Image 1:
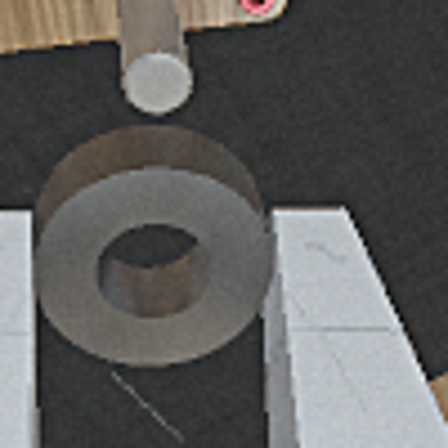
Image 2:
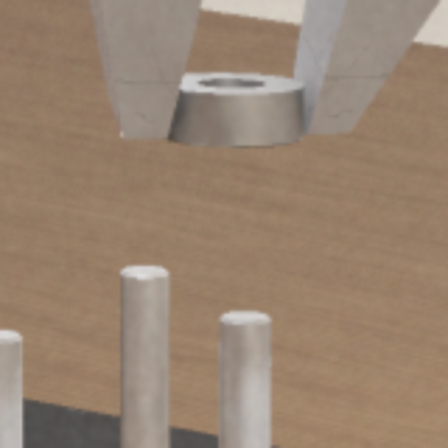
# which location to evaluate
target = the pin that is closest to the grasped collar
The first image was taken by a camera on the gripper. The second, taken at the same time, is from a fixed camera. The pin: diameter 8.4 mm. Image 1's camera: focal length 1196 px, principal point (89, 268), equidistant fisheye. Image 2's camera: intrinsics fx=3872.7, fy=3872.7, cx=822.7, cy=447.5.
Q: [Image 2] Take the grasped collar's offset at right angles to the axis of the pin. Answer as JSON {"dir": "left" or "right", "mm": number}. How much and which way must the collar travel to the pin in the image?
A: {"dir": "right", "mm": 2.4}

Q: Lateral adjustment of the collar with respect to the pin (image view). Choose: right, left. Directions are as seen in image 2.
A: Right

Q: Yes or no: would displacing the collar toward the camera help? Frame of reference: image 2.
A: No

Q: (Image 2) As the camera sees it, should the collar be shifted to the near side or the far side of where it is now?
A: the far side

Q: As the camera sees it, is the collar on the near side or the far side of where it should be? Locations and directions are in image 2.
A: the near side
